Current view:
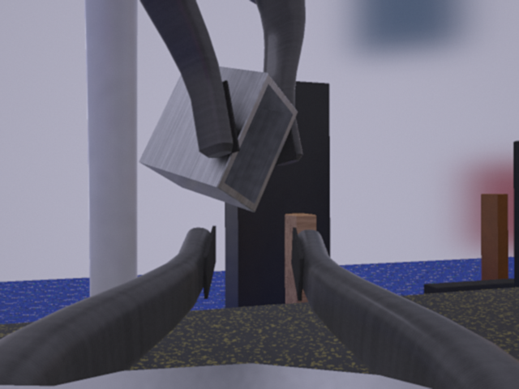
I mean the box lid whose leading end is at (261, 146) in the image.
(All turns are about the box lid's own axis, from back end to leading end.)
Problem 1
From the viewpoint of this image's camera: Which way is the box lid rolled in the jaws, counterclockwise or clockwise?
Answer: Clockwise
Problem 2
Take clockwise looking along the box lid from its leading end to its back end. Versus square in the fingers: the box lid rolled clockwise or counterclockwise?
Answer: Clockwise
